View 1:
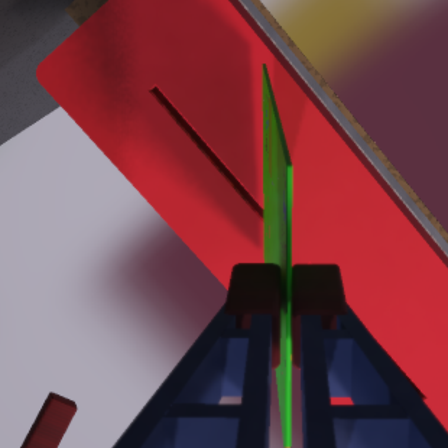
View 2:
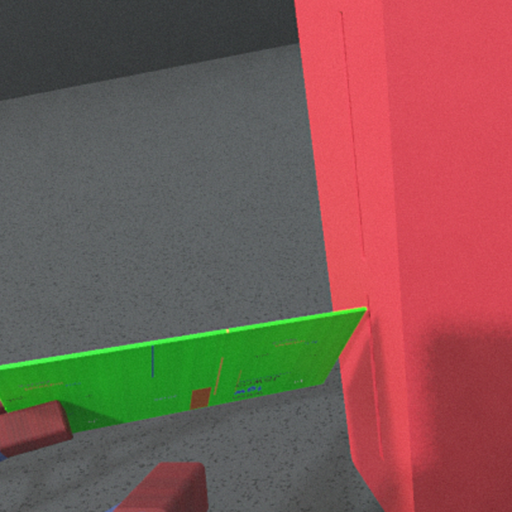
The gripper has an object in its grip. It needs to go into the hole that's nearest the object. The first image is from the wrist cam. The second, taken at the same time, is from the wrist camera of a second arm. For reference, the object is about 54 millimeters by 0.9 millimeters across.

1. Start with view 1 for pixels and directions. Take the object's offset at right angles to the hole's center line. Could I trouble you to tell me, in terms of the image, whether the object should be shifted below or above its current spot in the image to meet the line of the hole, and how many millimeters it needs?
Below, 1 mm

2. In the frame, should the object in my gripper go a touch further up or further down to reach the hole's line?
down

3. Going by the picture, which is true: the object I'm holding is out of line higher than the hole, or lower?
higher

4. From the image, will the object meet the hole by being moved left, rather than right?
Yes

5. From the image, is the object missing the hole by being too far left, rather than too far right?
No

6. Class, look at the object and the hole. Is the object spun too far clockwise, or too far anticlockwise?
clockwise

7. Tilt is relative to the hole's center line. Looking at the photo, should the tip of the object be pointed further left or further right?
It should be pointed further right.

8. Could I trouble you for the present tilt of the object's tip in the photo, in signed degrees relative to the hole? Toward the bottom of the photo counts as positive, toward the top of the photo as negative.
-5°

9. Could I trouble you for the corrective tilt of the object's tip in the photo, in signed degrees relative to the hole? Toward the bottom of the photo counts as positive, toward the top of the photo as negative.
+5°
